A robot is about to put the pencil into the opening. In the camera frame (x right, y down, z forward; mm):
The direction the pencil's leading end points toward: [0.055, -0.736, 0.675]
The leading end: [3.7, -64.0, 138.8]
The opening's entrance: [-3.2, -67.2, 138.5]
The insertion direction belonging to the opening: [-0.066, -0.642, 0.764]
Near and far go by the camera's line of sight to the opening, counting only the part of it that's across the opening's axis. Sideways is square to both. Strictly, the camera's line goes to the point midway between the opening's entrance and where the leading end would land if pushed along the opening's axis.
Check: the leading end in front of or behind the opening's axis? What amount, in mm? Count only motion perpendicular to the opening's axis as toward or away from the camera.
4 mm behind
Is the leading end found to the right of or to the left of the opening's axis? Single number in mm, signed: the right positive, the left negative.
6
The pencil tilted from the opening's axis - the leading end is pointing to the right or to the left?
right
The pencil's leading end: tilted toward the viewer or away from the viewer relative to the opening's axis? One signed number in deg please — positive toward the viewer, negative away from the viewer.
6
